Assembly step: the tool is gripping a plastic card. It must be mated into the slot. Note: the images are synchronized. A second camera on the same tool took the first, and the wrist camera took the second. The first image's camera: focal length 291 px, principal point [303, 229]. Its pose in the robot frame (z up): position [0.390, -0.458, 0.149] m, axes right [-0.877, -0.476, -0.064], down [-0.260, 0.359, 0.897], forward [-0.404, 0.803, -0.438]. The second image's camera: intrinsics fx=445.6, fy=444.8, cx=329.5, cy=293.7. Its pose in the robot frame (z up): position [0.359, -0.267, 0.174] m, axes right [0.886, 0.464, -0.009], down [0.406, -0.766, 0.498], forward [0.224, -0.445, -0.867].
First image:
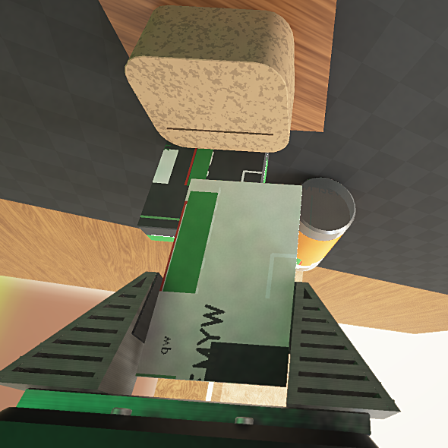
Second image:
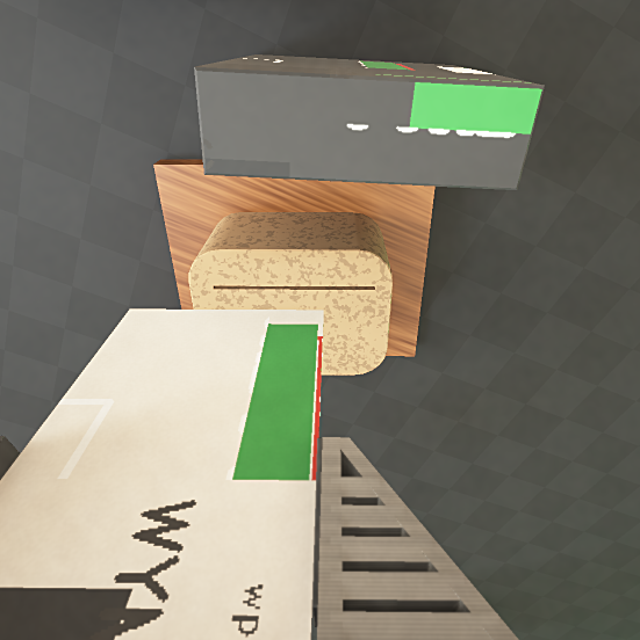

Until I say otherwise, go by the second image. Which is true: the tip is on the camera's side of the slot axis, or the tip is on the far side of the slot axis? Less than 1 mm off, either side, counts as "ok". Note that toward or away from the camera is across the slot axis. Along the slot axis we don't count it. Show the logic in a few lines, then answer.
The second image: tip at [226, 310], slot at [294, 287]
The first image: tip at [246, 182], slot at [219, 131]
Let g be the gap along the axis, d the offset away from the second image's camera, and s the offset to the right in the second image
s ≈ -17.7 mm
In the second image it looks 9.2 mm out along the axis: 0.49 g + 0.86 d + 0.1 s = 9.2
In the first image it looks 18.6 mm out along the axis: 0.75 g - 0.66 d + 0.07 s = 18.6
Solving: g = 25.1 mm, d = -1.5 mm
=> camera's side
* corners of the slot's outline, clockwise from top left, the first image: [167, 127], [271, 133], [271, 135], [168, 129]
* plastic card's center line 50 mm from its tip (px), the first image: [228, 283]
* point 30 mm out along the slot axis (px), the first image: [207, 180]
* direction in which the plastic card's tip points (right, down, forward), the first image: [0.06, -0.90, 0.44]
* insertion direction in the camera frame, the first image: [0.06, -0.90, 0.44]
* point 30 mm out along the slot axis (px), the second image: [285, 340]
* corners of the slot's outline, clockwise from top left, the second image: [215, 285], [372, 286], [372, 289], [216, 289]
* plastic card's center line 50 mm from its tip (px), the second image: [169, 456]
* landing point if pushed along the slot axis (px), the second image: [242, 270]
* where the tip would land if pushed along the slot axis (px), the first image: [254, 142]
